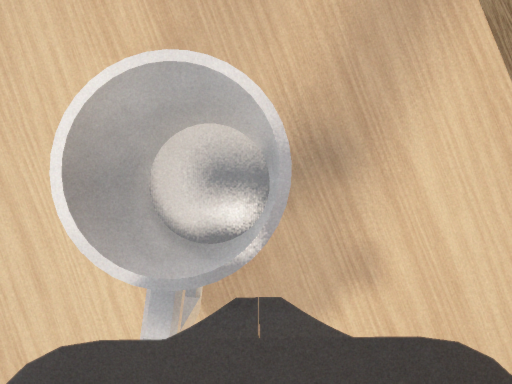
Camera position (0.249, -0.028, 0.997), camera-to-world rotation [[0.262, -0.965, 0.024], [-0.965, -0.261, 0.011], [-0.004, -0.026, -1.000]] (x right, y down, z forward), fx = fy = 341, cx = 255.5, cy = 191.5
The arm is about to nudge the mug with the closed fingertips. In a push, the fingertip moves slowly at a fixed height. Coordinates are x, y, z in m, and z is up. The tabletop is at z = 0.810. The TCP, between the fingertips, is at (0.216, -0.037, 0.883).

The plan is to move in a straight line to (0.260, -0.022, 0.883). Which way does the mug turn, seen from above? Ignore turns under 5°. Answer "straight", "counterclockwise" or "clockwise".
counterclockwise

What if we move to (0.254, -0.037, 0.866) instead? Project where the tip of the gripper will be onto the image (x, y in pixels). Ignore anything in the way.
(284, 194)

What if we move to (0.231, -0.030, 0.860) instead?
(251, 246)
